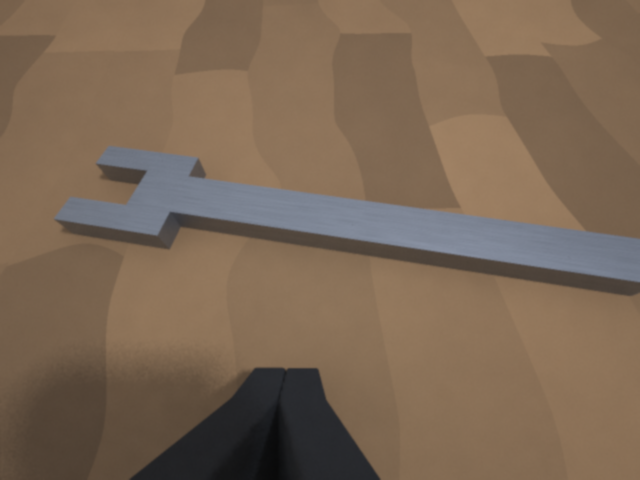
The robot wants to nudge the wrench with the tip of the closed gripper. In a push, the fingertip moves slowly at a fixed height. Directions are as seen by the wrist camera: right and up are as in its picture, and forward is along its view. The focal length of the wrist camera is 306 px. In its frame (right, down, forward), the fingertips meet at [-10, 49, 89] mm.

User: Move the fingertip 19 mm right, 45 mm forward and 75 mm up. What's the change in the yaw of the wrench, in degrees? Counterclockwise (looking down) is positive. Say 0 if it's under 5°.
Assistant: 10
